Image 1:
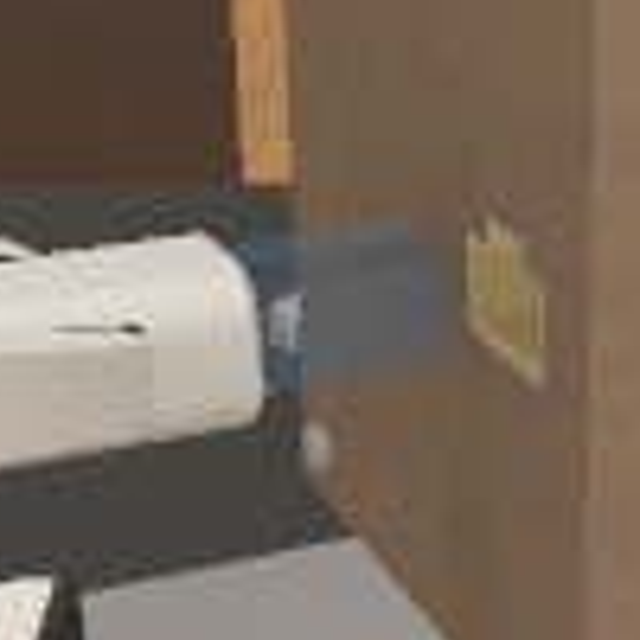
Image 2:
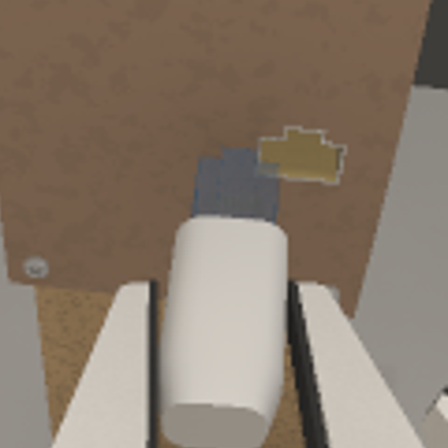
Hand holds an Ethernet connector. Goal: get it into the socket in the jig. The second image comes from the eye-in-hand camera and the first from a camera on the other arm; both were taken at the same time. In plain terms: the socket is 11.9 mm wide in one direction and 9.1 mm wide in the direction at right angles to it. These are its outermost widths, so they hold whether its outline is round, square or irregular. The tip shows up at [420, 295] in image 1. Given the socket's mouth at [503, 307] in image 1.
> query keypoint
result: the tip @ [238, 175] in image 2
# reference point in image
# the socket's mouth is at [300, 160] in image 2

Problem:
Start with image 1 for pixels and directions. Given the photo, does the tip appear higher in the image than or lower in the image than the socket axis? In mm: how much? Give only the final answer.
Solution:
higher, 1.9 mm
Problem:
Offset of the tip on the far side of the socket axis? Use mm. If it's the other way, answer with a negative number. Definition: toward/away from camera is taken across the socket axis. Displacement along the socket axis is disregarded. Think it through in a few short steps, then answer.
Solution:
Image 1: tip at [420, 295], socket at [503, 307]
Image 2: tip at [238, 175], socket at [300, 160]
Let g be the gap along the axis, d the offset away from image 1's camera, and s the offset downward in image 1
s ≈ -1.9 mm
In image 1 it looks 6.1 mm out along the axis: 0.92 g + 0.39 d = 6.1
In image 2 it looks -9.1 mm across the axis (right is positive): -0.96 d + 0.28 s = -9.1
Solving: g = 2.8 mm, d = 8.9 mm
Answer: 8.9
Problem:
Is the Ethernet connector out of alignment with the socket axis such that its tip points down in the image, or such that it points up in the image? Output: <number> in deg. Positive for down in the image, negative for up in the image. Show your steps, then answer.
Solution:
Tip at [420, 295]
20 mm back along its center line: [166, 336]
If it were straight, that would be at [166, 336]
The difference has a component of 0.0 px up in the image
At about 13.81 px/mm, that's 0.0 / 13.81 = 0.0 mm
Its rear end leans asin(0.0 / 20) = 0° that way
Answer: 0
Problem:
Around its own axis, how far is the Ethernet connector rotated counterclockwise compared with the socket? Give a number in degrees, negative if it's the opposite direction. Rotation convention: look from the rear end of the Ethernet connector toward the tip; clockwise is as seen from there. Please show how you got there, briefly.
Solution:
Across its tip, its midline runs from [418, 240] to [422, 349]
Matched to the socket, that would run from [419, 240] to [421, 348]
So it's rolled about 2° counterclockwise
Answer: 2
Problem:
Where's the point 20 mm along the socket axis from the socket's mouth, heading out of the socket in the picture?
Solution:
[240, 351]
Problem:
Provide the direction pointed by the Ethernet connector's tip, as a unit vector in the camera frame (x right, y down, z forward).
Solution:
[0.91, -0.18, 0.38]
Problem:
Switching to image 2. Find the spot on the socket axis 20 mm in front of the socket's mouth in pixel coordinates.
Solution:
[298, 256]
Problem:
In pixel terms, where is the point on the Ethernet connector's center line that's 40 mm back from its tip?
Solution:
[217, 396]
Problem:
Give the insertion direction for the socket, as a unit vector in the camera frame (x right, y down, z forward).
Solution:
[0.12, -0.69, 0.71]
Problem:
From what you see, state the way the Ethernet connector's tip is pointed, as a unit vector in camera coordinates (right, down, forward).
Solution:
[0.12, -0.69, 0.71]
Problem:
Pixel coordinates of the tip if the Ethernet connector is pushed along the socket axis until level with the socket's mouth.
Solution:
[239, 163]
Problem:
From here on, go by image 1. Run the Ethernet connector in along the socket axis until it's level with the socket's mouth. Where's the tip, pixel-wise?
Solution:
[454, 289]
